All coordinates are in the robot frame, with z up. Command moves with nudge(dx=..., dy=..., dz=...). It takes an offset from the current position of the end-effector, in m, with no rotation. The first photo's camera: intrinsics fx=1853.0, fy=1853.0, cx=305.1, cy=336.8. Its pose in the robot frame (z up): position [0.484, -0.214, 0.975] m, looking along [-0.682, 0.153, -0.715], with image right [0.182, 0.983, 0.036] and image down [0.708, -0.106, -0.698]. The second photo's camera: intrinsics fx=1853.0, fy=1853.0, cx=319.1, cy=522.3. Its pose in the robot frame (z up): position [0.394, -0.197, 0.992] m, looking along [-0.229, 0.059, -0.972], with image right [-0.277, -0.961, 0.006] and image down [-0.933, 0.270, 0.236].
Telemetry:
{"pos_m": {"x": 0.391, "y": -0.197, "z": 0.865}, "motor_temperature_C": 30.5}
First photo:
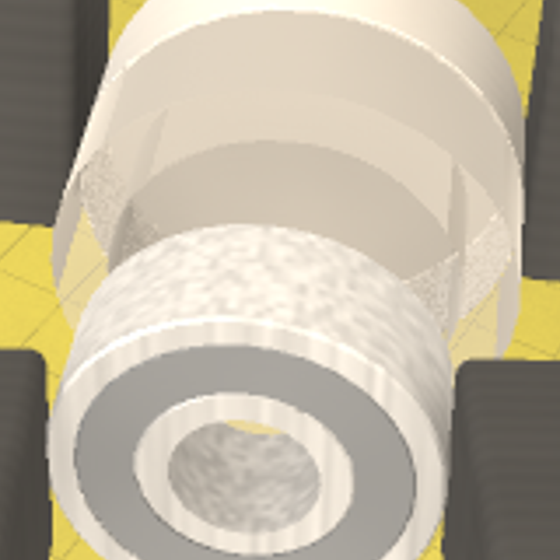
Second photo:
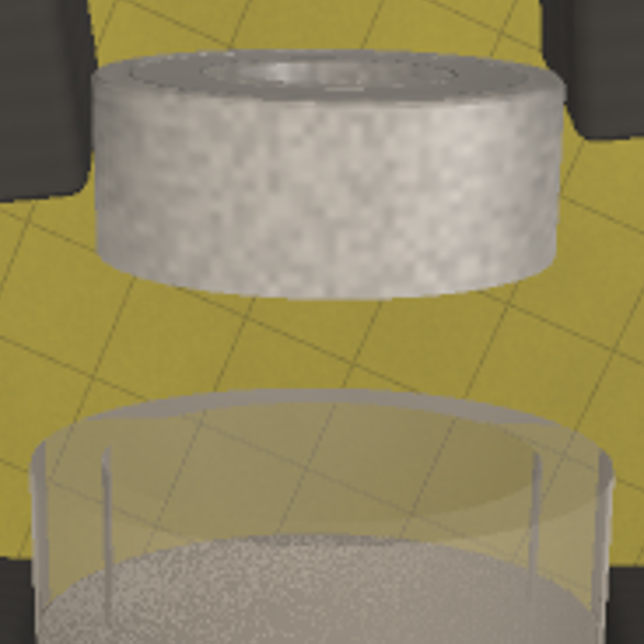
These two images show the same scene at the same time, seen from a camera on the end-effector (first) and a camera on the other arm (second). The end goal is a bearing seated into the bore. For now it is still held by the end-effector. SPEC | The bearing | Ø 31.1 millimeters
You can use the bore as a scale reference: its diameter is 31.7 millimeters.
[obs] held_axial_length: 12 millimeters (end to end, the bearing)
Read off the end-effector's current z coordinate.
0.865 m
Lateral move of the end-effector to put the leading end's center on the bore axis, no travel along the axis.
nudge(dx=0.000, dy=0.000, dz=-0.003)
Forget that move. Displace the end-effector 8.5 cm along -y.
nudge(dx=0.000, dy=-0.085, dz=0.000)
